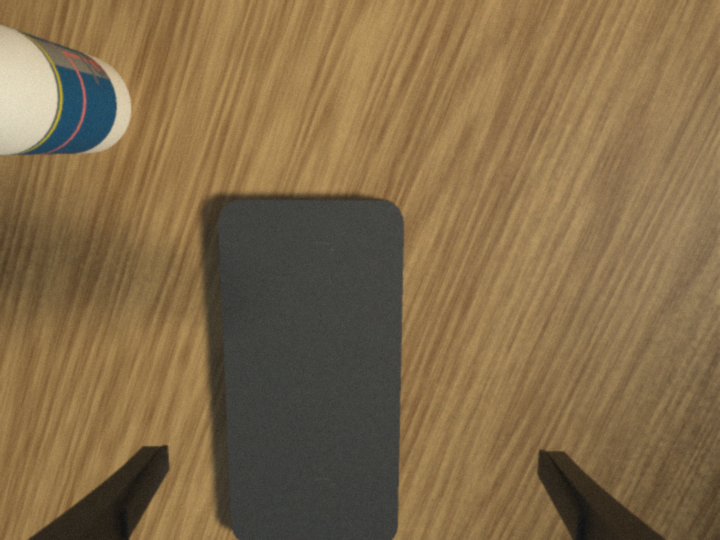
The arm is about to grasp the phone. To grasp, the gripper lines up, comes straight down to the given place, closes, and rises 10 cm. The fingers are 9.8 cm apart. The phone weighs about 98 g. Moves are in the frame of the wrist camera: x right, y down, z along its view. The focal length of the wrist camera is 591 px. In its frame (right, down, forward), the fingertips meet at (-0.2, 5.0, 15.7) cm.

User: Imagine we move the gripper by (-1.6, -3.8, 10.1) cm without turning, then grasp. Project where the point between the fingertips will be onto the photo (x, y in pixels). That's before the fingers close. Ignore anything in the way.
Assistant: (319, 298)

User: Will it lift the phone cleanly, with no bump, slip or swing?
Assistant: Yes
